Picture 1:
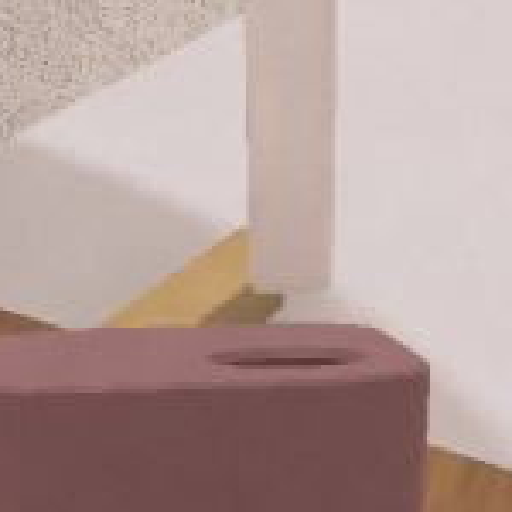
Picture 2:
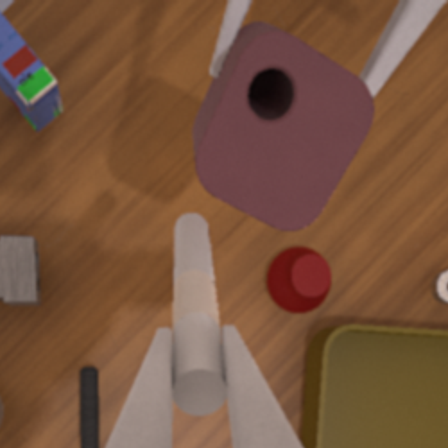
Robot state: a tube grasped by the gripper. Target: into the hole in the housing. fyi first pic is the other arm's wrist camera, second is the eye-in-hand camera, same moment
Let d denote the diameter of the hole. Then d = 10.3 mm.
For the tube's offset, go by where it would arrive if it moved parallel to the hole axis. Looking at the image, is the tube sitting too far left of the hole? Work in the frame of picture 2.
Yes
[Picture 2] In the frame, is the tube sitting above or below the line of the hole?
Below
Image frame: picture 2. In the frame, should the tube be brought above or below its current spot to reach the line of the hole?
Above
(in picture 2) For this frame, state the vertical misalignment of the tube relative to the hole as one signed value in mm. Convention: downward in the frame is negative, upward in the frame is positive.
-28.2 mm
